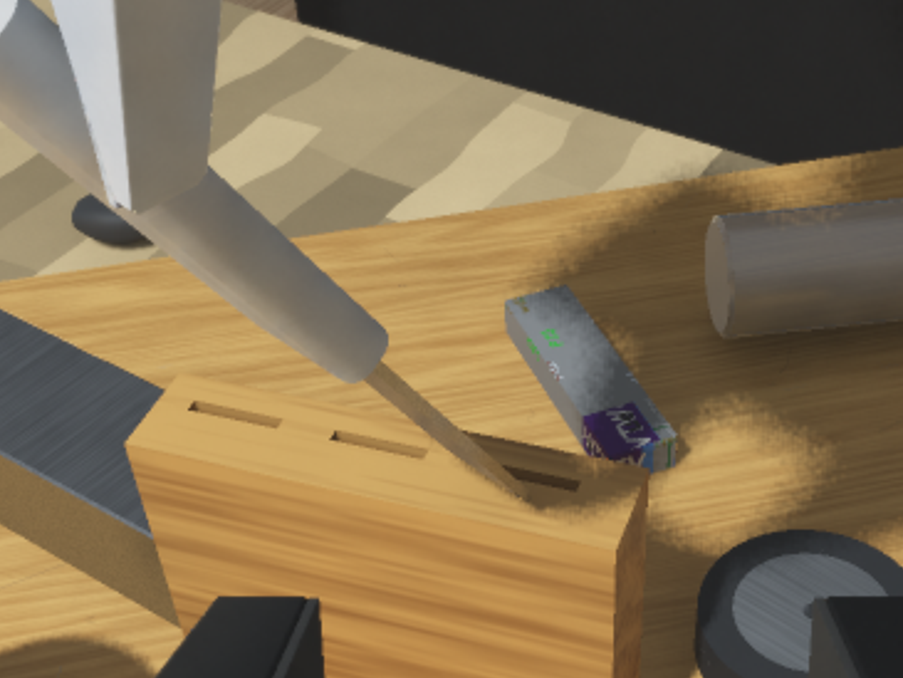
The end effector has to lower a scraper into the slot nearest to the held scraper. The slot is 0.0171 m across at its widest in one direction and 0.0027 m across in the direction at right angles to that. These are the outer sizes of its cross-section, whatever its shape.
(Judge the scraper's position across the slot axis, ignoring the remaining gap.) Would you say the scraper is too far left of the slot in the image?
Yes
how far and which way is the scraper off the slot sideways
3.8 mm left
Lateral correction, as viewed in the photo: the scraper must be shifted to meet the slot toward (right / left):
Right
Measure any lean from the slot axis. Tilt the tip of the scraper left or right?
Left
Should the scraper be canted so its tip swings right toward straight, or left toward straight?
Left
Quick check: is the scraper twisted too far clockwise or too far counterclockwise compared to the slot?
clockwise
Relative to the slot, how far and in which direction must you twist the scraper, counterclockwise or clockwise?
Twist it 25° counterclockwise.
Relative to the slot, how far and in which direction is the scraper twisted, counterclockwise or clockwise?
It's twisted 25° clockwise.
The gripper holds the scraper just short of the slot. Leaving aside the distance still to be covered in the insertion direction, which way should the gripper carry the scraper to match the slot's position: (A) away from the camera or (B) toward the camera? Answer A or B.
A
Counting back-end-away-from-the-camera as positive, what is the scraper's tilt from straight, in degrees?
-25 degrees
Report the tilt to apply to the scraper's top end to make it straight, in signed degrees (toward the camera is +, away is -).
-25°
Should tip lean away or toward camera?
toward
